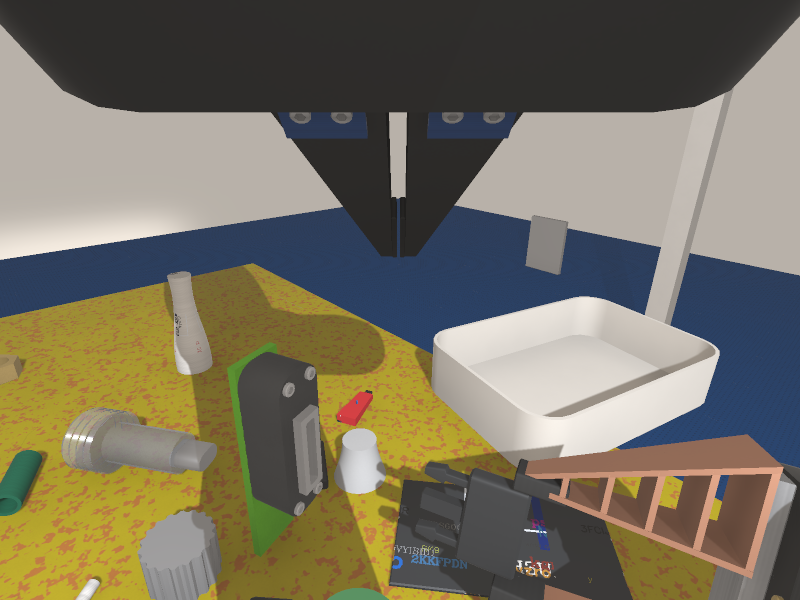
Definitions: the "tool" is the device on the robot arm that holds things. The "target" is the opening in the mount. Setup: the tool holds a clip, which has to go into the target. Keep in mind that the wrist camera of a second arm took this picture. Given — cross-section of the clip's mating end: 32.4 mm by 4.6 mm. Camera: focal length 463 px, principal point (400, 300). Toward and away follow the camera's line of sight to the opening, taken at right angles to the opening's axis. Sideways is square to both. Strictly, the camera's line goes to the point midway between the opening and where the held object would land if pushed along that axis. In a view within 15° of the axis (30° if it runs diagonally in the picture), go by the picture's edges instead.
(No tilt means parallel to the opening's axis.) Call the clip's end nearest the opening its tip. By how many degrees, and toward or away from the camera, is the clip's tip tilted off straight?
4 degrees, toward the camera.
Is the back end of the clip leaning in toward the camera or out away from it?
away
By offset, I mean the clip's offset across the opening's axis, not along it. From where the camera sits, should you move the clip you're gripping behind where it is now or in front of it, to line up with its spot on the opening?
Behind
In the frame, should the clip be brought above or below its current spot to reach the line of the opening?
Above
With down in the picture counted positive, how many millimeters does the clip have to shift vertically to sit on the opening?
-0.8 mm
